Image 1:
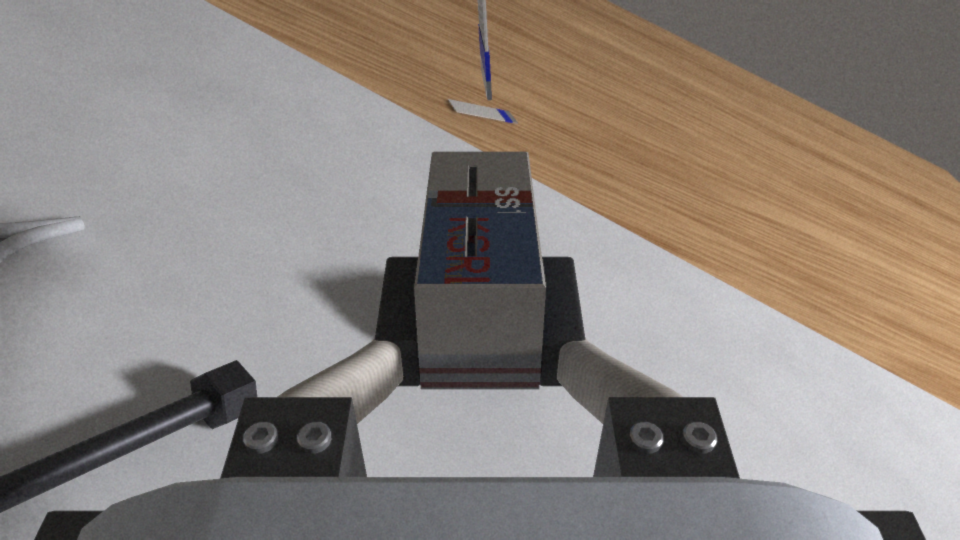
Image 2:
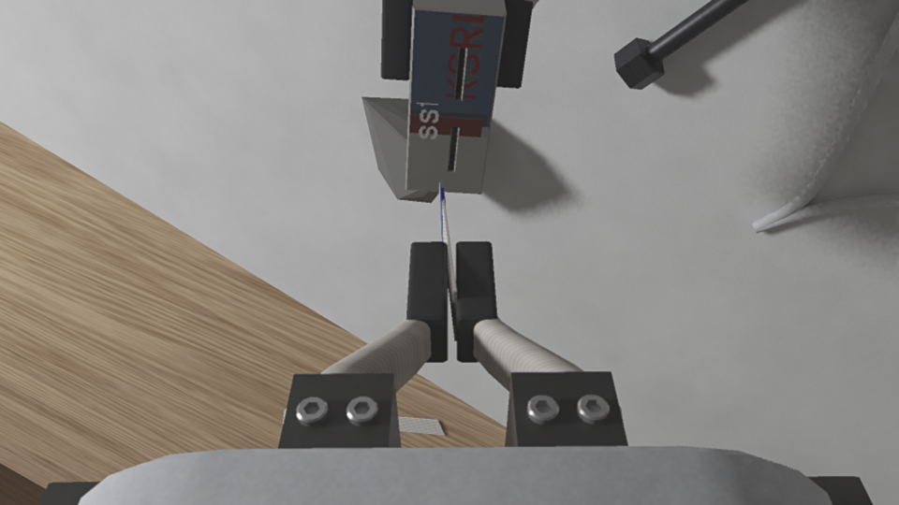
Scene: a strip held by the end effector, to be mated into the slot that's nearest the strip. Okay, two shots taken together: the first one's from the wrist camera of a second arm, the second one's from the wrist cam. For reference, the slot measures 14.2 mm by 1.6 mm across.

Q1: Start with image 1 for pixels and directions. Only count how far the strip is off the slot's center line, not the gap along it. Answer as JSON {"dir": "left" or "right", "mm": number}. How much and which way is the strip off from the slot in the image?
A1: {"dir": "right", "mm": 2.9}

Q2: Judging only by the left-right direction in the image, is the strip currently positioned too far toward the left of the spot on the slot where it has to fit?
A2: No

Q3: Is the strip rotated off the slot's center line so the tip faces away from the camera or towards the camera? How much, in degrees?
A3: away, 6.6 deg

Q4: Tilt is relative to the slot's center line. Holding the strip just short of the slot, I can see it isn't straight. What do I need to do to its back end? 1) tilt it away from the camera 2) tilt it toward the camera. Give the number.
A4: 1

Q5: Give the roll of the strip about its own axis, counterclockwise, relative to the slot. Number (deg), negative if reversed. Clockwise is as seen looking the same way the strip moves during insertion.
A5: 5.0

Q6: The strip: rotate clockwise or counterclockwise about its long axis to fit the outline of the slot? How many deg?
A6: clockwise, 5.0 deg

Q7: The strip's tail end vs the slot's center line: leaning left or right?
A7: left

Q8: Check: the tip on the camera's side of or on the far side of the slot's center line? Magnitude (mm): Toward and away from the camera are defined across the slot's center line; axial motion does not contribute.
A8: far side, 3.3 mm

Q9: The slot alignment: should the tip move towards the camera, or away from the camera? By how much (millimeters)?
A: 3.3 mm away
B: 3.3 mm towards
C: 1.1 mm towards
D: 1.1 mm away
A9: B
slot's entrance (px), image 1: (472, 180)
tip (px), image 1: (486, 84)
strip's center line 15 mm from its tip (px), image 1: (482, 11)
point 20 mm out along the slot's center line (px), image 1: (471, 90)
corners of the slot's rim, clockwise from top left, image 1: (469, 165), (476, 165), (476, 195), (468, 195)
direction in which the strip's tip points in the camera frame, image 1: [0.06, 0.75, 0.66]
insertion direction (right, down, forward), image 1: [0.00, 0.82, 0.57]
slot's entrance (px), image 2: (453, 150)
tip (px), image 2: (441, 202)
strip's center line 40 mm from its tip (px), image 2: (453, 300)
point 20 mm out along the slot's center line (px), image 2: (453, 193)
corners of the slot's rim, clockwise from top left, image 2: (452, 127), (458, 128), (453, 171), (448, 171)
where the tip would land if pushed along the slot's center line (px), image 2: (441, 159)
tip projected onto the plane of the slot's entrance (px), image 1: (485, 173)

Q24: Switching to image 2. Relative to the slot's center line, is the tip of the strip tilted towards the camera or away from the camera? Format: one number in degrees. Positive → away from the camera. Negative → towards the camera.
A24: 6.3

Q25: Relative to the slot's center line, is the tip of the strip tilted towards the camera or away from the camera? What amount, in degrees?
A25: away, 6.3 deg
